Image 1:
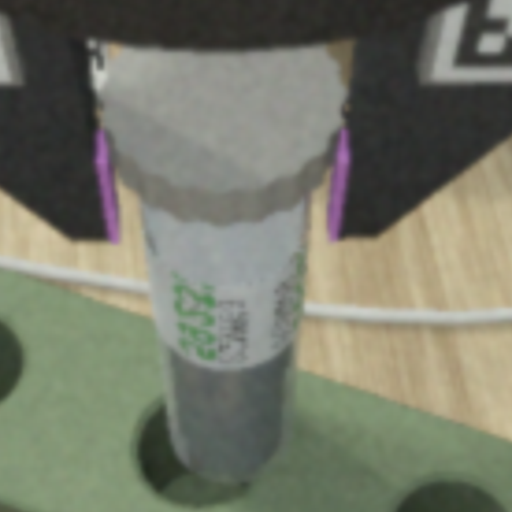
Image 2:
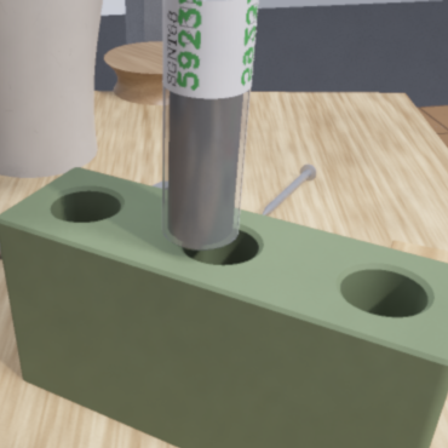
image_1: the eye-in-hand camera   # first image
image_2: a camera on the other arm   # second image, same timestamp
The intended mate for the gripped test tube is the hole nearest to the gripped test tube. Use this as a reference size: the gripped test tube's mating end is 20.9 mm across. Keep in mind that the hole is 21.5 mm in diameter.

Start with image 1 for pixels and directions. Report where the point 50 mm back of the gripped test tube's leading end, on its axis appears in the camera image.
(227, 266)
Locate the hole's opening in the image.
(199, 446)
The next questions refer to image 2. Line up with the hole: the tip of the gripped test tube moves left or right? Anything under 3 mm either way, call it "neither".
right
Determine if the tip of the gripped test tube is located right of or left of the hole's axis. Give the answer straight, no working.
left
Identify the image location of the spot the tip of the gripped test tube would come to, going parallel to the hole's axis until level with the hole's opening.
(199, 243)
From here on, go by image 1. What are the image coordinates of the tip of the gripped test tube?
(232, 428)
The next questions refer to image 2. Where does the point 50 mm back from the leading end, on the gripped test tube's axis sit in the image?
(208, 43)
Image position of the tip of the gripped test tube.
(199, 232)
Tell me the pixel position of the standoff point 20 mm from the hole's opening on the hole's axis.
(224, 175)
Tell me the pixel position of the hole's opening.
(220, 242)
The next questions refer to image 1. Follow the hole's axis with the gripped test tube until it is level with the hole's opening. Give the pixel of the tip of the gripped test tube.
(232, 437)
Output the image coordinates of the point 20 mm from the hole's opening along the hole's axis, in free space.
(196, 393)
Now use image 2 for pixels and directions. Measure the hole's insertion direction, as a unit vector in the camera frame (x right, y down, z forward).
[0.00, 0.80, 0.59]
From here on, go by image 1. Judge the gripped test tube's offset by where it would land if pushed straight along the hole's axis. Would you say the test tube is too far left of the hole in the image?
No
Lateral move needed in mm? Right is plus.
-5.7 mm
